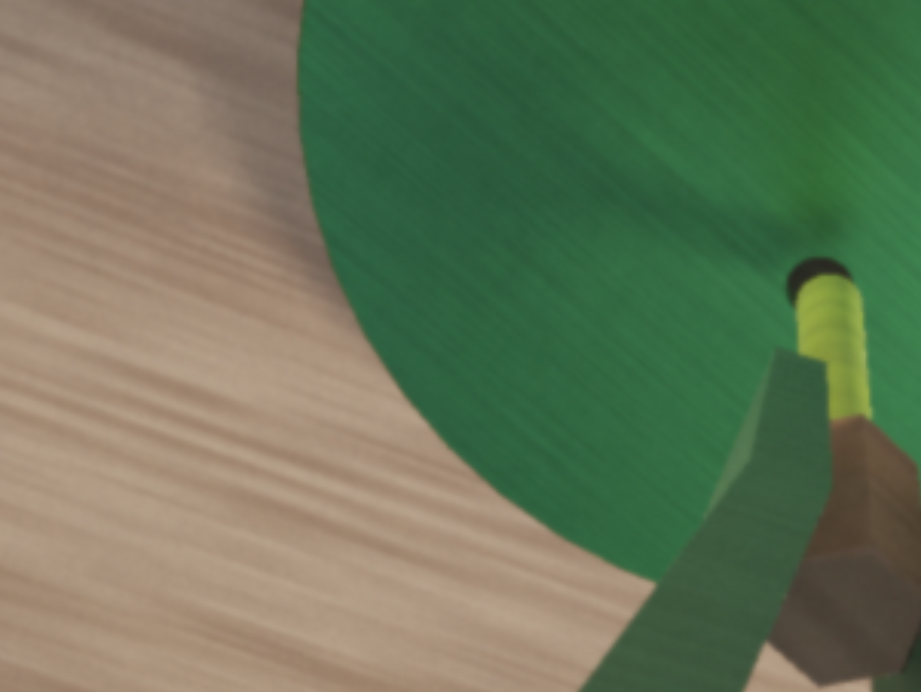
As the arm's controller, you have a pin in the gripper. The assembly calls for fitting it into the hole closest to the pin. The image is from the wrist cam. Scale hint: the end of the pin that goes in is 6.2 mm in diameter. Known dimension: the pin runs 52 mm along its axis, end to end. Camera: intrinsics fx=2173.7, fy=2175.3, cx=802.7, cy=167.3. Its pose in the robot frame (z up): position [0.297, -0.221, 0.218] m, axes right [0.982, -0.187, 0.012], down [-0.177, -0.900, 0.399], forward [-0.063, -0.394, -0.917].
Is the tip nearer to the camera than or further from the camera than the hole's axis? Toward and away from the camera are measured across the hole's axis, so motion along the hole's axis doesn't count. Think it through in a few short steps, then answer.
Tip at (829, 303), hole at (819, 287)
Gap along the axis ≈ 8.6 mm
Pushed straight in, it lands at (827, 265)
Its miss has a component of 22.2 px nearer to the camera
Scale that way ≈ 8.86 px/mm
Offset = 22.2 / 8.86 = 2.5 mm
So: nearer
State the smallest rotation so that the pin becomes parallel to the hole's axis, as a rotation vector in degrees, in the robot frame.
[0, 0, 0]
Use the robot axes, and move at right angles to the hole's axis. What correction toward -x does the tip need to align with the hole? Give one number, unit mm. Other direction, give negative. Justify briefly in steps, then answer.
Move to the right ≈ -0.9 mm, along [0.99, -0.14, 0.00]
Move further from the camera ≈ 2.5 mm, along [-0.14, -0.99, 0.00]
x: -0.9 × 0.99 + 2.5 × -0.14 = -1.2 mm
So: 1.2
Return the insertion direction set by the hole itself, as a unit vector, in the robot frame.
[0.00, 0.00, -1.00]
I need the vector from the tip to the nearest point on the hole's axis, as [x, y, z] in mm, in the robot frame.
[-1.2, -2.4, 0.0]
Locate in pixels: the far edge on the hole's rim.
(821, 318)
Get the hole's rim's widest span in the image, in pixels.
69 px
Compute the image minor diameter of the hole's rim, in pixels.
62 px
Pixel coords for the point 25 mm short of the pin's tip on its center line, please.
(836, 435)
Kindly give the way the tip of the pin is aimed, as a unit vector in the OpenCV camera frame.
[-0.01, -0.40, 0.92]
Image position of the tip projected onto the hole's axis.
(821, 327)
